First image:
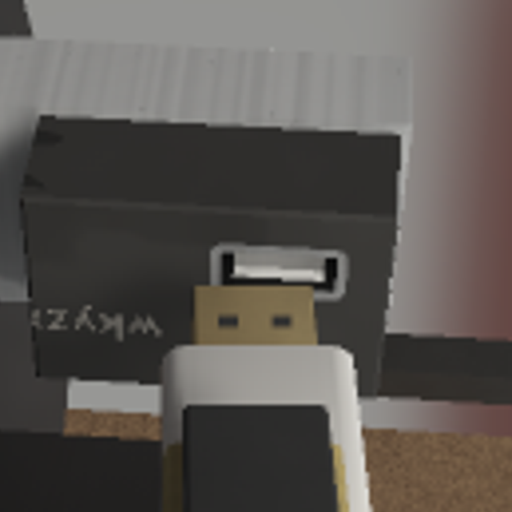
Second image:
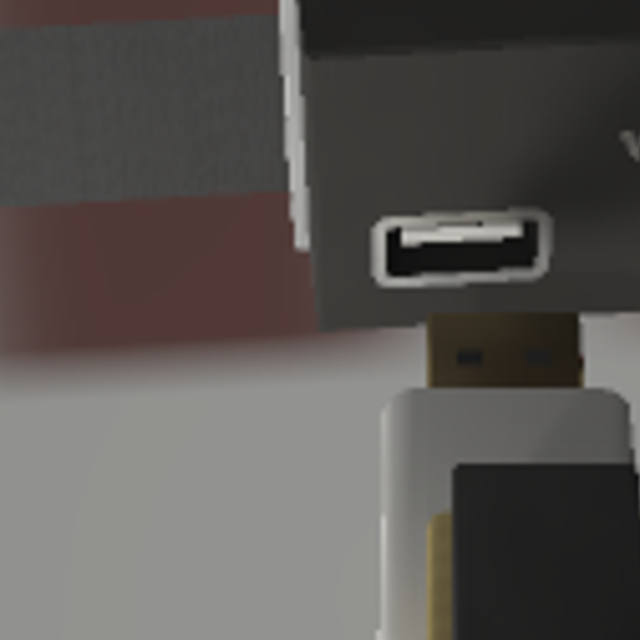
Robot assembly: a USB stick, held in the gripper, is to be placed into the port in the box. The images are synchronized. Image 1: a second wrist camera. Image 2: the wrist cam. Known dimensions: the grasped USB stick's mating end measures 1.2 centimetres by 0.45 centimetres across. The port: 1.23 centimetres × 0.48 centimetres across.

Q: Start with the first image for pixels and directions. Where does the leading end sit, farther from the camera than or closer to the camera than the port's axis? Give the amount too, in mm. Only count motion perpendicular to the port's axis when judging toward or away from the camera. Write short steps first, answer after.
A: The first image: leading end at (251, 302), port at (278, 272)
The second image: leading end at (502, 333), port at (462, 248)
Let g be the gap along the axis, d the offset away from the first image's camera, and s the offset to the right in the first image
s ≈ -2.4 mm
In the first image it looks 3.2 mm out along the axis: 0.65 g + 0.76 d + 0.01 s = 3.2
In the second image it looks 7.2 mm out along the axis: 0.57 g - 0.81 d - 0.15 s = 7.2
Solving: g = 8.1 mm, d = -2.7 mm
Answer: Closer, 2.7 mm
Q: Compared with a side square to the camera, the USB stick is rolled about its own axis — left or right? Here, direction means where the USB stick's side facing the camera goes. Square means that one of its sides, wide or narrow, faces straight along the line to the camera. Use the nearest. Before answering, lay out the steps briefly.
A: Across its leading end, its midline runs from (192, 302) to (311, 302)
Square to the camera, that would run from (192, 306) to (311, 298)
So it's rolled about 5° right
Answer: Right
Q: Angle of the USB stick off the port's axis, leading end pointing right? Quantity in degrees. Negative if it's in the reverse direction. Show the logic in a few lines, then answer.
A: Leading end at (251, 302)
10 mm back along its center line: (255, 367)
If it were straight, that would be at (245, 371)
The difference has a component of 9.8 px right
At about 10.29 px/mm, that's 9.8 / 10.29 = 1.0 mm
Its tail end leans asin(1.0 / 10) = 6° that way, so its leading end points left
Answer: -6
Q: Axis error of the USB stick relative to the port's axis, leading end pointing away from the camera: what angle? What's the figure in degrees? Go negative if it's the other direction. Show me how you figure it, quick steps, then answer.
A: Leading end at (251, 302)
10 mm back along its center line: (255, 367)
If it were straight, that would be at (245, 371)
The difference has a component of 3.6 px closer to the camera
At about 7.42 px/mm, that's 3.6 / 7.42 = 0.5 mm
Its tail end leans asin(0.5 / 10) = 3° that way, so its leading end points farther from the camera
Answer: 3
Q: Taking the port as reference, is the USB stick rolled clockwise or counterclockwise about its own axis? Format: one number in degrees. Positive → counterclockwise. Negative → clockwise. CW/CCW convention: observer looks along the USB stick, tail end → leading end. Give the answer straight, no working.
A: 0
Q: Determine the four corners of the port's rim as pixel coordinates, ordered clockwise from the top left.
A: (220, 251), (338, 258), (335, 292), (219, 286)
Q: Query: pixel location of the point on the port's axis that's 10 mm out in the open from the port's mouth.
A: (273, 336)
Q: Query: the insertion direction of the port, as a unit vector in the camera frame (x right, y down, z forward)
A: [0.10, -0.75, 0.65]
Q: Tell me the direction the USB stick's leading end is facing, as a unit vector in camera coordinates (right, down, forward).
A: [0.00, -0.72, 0.69]
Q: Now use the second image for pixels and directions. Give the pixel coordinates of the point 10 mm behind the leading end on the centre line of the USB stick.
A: (505, 416)
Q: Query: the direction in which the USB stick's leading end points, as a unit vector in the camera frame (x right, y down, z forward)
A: [0.00, -0.72, 0.69]
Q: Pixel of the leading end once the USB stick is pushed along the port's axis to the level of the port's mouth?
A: (490, 275)
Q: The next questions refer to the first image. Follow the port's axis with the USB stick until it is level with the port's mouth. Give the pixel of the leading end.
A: (256, 250)
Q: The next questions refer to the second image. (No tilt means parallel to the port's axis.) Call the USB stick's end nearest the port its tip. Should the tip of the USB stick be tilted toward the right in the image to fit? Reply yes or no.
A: no
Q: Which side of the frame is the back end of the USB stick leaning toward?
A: Left
